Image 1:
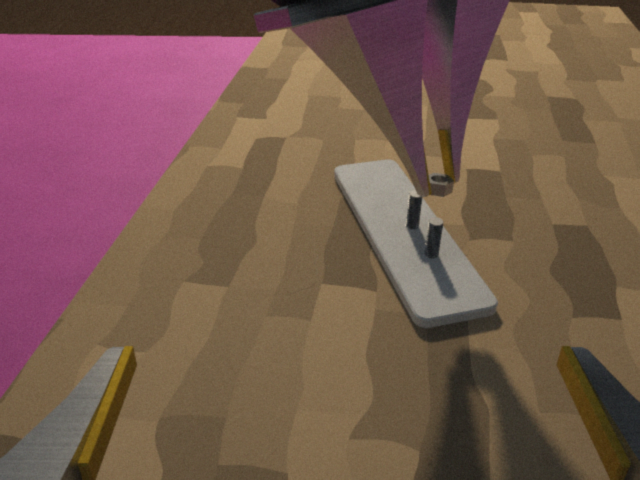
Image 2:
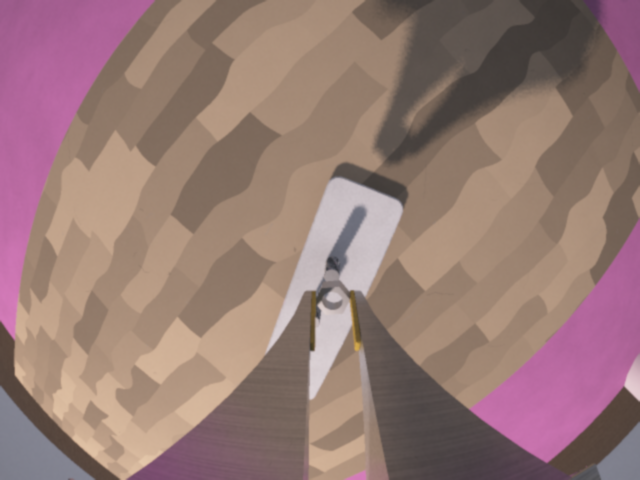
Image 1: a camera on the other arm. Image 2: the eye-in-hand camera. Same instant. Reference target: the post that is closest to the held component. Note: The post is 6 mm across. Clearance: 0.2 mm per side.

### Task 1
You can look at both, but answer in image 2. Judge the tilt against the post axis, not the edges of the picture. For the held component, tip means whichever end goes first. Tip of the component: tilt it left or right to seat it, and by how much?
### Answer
Left by 4°
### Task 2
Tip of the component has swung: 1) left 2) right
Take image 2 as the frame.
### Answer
2
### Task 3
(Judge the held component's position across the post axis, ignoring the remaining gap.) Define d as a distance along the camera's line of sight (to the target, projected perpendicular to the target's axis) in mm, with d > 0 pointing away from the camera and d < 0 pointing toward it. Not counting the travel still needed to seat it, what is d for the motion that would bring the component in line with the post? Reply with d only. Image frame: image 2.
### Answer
-0.7
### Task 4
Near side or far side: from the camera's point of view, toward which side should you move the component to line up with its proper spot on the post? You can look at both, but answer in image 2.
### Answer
Near side
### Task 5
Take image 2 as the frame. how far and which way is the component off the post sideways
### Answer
0.9 mm right
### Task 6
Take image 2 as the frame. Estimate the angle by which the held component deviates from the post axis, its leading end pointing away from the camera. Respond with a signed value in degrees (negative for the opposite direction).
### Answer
-3
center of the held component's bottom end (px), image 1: x=437, y=190
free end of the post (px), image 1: x=436, y=221
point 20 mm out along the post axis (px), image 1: x=442, y=177
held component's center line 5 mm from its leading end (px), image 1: x=439, y=179
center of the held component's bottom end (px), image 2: x=333, y=293
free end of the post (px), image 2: x=331, y=276
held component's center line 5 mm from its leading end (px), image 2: x=332, y=301
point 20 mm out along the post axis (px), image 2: x=330, y=299
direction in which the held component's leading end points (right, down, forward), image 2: [0.13, -0.29, 0.95]
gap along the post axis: 14.0 mm
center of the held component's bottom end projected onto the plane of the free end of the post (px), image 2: x=334, y=278
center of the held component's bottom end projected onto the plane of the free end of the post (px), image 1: x=433, y=220
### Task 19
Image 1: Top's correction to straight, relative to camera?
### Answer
5° toward the camera.
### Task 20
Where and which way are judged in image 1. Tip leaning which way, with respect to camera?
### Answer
Toward the camera.
